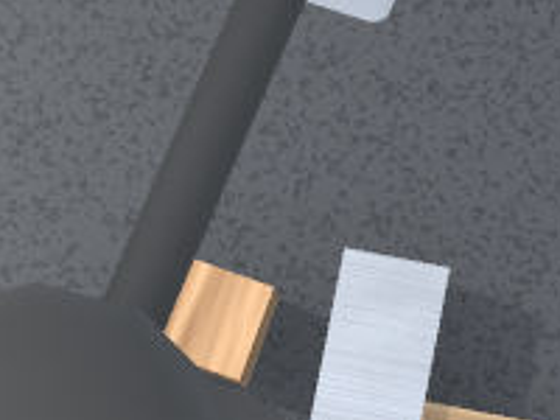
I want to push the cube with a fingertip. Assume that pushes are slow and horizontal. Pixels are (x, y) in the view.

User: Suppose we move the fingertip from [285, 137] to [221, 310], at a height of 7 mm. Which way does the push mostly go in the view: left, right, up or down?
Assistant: down

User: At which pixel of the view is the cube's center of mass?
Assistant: [214, 322]

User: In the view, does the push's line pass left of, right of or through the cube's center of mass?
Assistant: Through it

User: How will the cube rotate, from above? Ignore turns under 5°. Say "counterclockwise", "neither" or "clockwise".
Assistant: neither
